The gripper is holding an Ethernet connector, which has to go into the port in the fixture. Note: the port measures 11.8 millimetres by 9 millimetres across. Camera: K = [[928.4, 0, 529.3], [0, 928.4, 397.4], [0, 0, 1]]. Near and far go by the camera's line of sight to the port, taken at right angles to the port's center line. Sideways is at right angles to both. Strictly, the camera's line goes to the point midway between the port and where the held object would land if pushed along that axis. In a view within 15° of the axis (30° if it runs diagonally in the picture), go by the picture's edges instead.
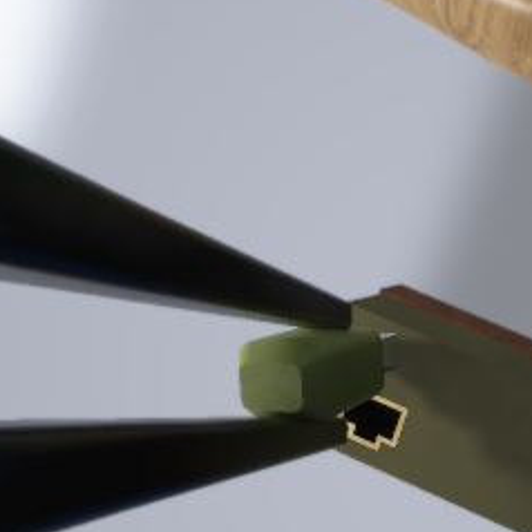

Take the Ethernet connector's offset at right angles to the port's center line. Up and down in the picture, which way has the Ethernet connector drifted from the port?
Up

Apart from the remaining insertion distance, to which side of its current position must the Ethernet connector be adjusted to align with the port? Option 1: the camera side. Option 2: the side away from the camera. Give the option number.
2

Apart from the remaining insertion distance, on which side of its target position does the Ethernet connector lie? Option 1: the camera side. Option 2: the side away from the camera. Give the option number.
1

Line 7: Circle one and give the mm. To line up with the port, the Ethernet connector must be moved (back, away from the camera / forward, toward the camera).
Back, away from the camera, 10 mm

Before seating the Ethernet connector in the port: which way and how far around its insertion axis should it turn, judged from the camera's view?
clockwise 21°
